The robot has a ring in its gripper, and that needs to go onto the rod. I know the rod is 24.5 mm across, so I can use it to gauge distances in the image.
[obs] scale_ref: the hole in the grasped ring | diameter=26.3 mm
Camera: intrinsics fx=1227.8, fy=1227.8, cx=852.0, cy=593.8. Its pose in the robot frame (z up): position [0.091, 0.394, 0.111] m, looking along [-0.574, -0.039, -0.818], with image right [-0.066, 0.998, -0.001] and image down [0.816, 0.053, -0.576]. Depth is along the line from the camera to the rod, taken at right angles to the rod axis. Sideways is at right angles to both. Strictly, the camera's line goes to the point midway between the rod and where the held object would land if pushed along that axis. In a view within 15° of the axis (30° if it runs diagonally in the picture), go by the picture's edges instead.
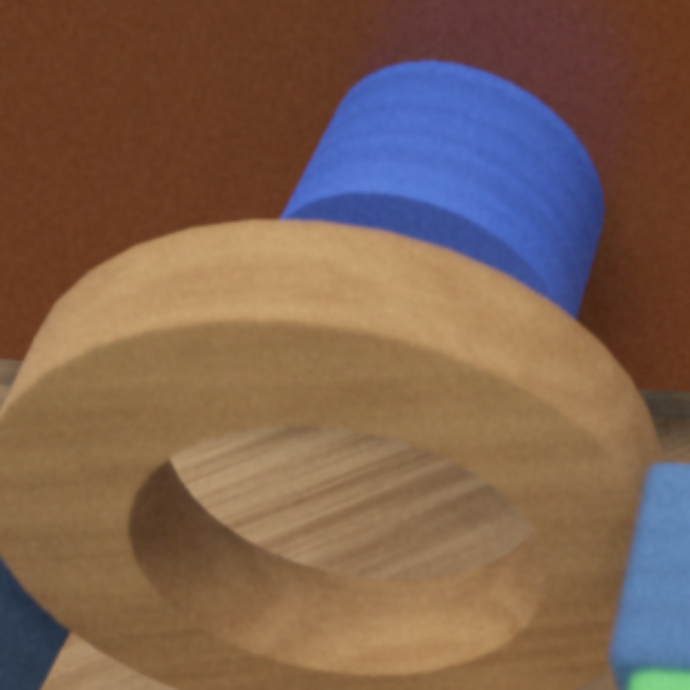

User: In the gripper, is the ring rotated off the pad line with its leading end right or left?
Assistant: left
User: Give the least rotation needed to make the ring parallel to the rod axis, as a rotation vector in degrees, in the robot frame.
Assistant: [0, 2, -9]
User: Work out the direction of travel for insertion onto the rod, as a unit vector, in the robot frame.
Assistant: [-1.00, 0.00, 0.00]
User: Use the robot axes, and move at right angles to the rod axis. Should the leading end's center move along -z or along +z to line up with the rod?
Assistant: -z
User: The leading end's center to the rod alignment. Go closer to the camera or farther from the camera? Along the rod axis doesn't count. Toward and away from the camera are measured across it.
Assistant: farther
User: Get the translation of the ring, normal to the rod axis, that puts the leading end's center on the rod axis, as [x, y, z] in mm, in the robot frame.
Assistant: [0.0, -2.3, -3.0]
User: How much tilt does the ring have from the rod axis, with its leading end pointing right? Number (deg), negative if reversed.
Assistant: -7
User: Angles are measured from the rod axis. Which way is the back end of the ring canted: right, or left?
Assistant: It's canted right.
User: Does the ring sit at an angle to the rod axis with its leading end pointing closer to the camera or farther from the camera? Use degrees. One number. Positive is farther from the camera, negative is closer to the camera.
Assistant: 7
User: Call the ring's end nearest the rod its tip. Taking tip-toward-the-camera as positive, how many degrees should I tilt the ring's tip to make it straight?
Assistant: 7 degrees
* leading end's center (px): (367, 466)
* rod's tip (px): (418, 315)
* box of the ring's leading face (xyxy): [29, 217, 662, 637]
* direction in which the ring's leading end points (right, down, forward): [-0.10, -0.79, 0.61]
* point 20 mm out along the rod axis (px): (346, 501)
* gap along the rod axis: 19 mm
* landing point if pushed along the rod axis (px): (436, 288)
